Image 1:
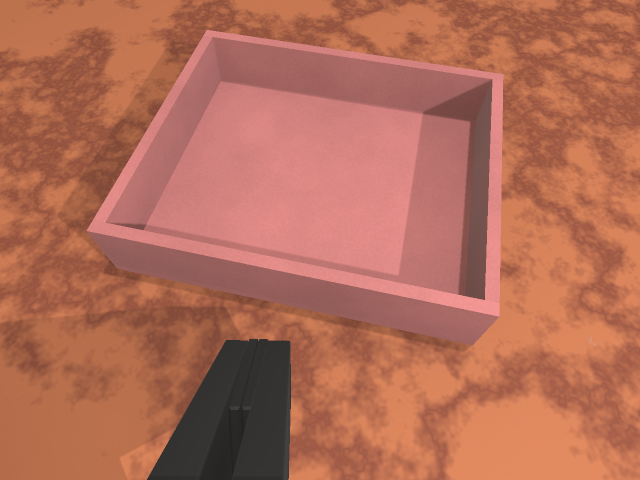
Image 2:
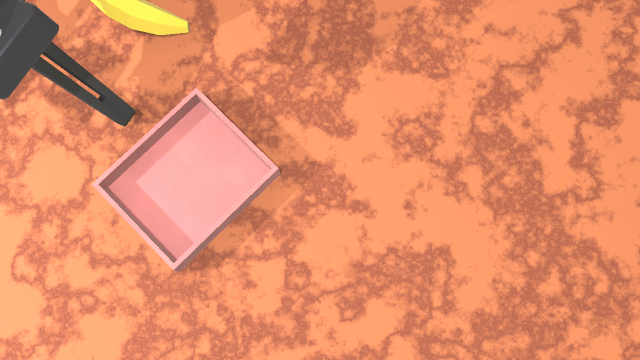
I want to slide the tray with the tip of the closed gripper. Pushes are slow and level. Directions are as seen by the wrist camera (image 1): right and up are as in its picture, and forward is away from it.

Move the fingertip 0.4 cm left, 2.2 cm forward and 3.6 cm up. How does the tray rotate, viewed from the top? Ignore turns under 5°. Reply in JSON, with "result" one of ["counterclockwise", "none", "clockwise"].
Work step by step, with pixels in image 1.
The push goes from (259, 367) to (255, 236).
In image 1, it goes mostly up.
The center of mass is at (321, 173). Projected to the push's height, it's at (321, 160).
The push's line passes left of the center of mass.
Pushing up, left of the center of mass, turns it clockwise.
Answer: {"result": "clockwise"}
